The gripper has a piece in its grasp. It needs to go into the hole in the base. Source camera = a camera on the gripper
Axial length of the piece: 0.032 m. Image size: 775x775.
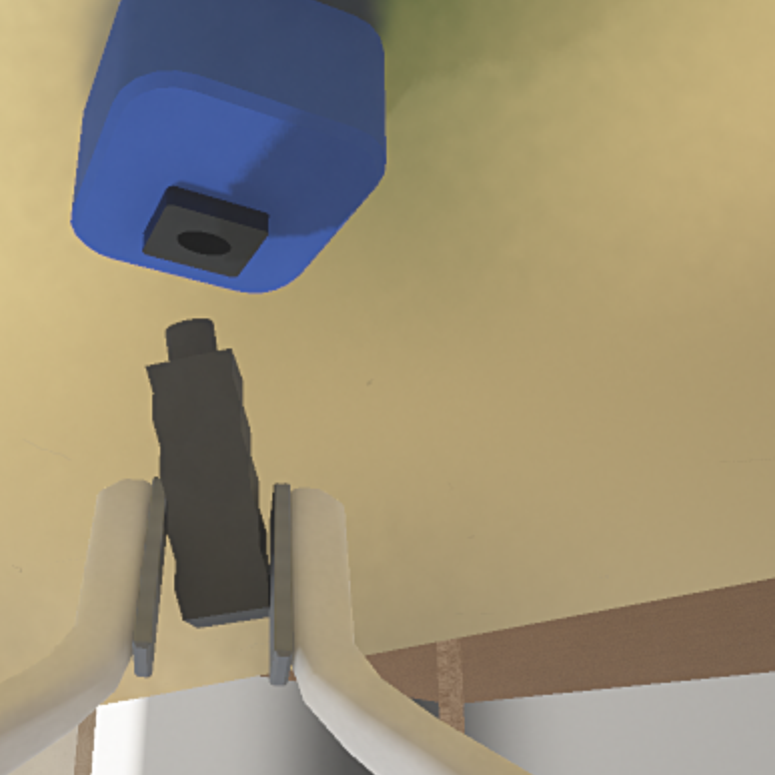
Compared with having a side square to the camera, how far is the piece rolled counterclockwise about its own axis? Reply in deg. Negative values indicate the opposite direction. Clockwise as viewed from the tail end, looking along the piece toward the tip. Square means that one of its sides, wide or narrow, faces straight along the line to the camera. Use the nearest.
7

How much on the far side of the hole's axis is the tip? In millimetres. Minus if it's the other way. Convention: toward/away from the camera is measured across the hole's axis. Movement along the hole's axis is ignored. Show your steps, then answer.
Tip at (188, 325), hole at (203, 243)
Gap along the axis ≈ 8.8 mm
Pushed straight in, it lands at (193, 255)
Its miss has a component of 13.1 px to the far side
Scale that way ≈ 5.66 px/mm
Offset = 13.1 / 5.66 = 2.3 mm
Final answer: 2.3

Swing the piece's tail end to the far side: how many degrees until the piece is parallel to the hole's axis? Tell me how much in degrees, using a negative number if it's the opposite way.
-4

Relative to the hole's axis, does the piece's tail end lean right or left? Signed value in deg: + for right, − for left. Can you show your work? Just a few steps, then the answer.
Tip at (188, 325)
30 mm back along its center line: (229, 602)
If it were straight, that would be at (171, 600)
The difference has a component of 58.2 px right
At about 10.31 px/mm, that's 58.2 / 10.31 = 5.6 mm
Its tail end leans asin(5.6 / 30) = 11° that way, so its tip points left
Final answer: 11

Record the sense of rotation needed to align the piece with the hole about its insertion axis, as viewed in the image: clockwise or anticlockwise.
clockwise

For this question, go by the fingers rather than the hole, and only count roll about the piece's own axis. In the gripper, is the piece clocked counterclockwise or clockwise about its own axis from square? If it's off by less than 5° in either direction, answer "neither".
Counterclockwise
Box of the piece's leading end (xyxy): [164, 317, 213, 333]
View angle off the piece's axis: 64°
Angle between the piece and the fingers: 29°
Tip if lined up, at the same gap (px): (199, 314)
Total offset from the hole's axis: 2.5 mm
